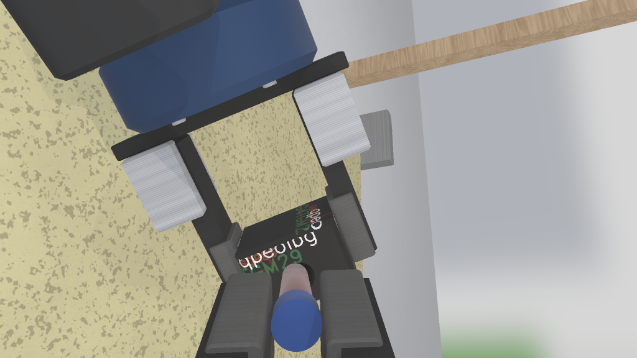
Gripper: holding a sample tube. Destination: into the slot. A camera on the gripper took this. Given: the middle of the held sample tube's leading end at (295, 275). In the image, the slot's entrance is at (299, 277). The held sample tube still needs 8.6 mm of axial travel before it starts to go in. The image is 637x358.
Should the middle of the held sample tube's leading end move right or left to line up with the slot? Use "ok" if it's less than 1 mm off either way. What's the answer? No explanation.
Right

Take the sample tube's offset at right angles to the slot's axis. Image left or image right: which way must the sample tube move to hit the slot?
Image right

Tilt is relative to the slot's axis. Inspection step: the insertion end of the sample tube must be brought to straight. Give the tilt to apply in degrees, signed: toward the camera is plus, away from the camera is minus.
17°

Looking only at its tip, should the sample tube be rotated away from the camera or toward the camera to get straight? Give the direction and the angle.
Toward the camera, 17°

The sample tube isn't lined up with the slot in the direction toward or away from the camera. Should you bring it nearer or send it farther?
Farther

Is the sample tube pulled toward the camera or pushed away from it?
pulled
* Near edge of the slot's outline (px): (299, 262)
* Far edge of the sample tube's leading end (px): (295, 287)
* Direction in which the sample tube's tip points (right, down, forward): [-0.06, 0.05, 1.00]
